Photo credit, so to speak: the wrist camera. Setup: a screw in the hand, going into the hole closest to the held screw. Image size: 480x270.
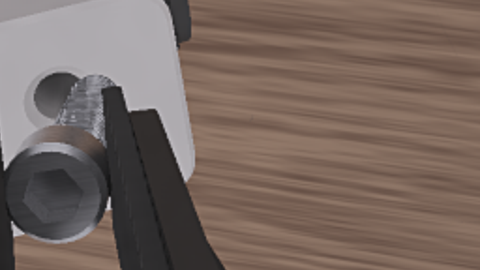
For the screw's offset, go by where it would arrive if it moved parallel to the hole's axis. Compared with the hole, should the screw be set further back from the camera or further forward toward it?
Further back
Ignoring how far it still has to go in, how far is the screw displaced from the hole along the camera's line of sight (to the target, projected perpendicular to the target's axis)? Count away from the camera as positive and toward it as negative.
-2.3 mm
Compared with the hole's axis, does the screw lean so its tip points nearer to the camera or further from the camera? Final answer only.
further
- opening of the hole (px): x=61, y=100
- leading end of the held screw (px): x=96, y=98
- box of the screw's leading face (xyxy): [71, 74, 120, 121]
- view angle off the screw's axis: 18°
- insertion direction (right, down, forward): [-0.25, -0.39, 0.89]
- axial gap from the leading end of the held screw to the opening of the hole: 7.9 mm
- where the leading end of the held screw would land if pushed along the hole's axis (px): x=87, y=77
